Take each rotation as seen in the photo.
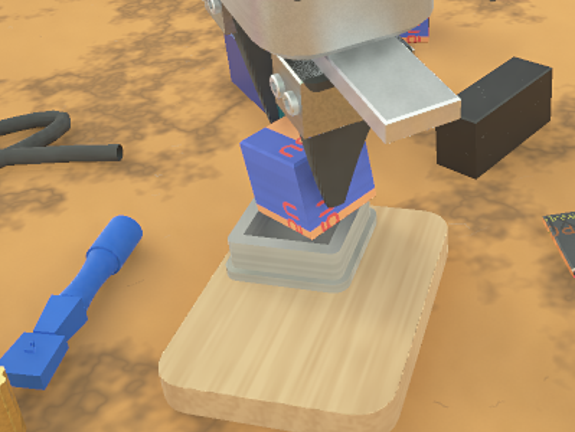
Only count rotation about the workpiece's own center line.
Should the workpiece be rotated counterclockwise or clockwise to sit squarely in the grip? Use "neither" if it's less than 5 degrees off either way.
clockwise

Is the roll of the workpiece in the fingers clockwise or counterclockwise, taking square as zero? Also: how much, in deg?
counterclockwise, 17.0 degrees
